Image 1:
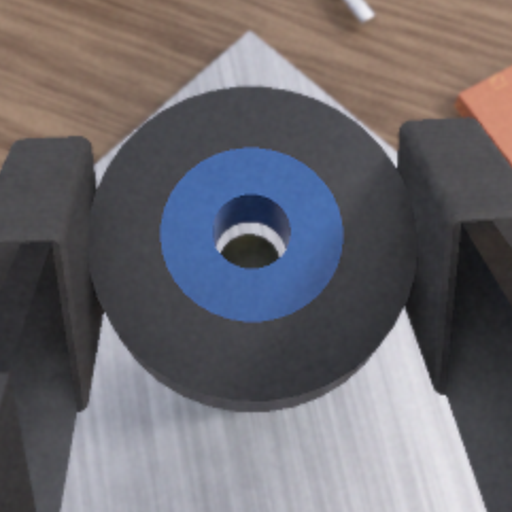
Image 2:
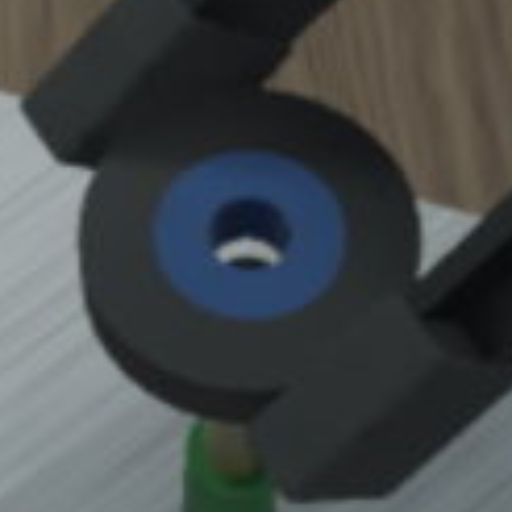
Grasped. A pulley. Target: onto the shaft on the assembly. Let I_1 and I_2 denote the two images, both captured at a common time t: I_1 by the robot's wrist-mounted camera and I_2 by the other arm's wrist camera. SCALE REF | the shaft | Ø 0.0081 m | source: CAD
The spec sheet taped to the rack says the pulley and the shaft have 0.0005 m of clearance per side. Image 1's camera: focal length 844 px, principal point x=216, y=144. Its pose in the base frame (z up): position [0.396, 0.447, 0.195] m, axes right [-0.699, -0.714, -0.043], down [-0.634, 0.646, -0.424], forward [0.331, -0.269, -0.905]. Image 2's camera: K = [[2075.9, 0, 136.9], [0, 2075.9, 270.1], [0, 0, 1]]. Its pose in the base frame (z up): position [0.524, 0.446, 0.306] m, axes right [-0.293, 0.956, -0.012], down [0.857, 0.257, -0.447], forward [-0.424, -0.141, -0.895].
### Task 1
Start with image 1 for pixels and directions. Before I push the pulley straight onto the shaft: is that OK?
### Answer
Yes. It's lined up and straight, so push it straight on.
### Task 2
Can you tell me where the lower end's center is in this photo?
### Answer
x=250, y=256
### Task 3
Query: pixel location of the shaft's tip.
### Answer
x=249, y=263
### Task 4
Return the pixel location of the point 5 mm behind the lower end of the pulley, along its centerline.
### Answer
x=250, y=244
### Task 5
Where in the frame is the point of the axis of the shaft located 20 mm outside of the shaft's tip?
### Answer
x=248, y=208
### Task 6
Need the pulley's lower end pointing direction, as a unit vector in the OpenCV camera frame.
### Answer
[0.02, 0.42, 0.91]
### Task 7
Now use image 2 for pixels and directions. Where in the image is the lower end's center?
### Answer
x=246, y=274
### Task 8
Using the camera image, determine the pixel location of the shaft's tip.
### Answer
x=247, y=285
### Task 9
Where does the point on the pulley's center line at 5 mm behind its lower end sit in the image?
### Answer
x=248, y=254
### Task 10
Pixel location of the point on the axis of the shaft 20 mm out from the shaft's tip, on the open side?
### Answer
x=253, y=203
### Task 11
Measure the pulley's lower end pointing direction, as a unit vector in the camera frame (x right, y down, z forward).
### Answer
[0.02, 0.46, 0.89]
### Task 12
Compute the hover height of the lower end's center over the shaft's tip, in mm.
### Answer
3 mm
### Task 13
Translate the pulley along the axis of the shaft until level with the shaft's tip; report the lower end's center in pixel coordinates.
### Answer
x=246, y=285
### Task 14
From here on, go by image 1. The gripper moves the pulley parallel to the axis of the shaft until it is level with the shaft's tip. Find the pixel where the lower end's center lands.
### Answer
x=250, y=262
